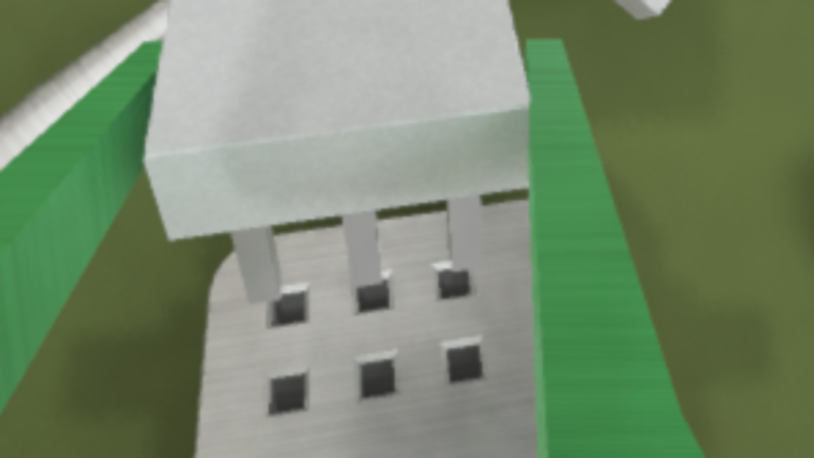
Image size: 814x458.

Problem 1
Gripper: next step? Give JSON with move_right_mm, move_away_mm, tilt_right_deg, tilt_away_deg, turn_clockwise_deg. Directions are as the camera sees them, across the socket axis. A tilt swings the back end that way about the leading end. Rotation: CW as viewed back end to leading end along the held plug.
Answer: {"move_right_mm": -0.1, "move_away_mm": 0.0, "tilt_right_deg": 0, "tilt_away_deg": 0, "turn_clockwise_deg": 0}

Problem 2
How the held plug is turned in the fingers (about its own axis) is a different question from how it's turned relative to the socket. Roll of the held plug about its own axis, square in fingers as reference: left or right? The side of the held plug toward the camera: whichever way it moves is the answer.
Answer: Right

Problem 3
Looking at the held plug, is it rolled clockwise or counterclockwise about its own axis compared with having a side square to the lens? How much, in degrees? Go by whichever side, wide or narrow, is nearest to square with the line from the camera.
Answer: 4° clockwise
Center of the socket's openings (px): [374, 332]
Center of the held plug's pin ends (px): [364, 228]
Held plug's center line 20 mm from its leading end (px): [351, 125]
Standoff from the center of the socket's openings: 24.7 mm
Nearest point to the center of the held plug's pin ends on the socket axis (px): [363, 228]
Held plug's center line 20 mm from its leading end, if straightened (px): [353, 124]
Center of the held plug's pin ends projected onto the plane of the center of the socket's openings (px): [375, 332]
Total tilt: 0°
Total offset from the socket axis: 0.1 mm
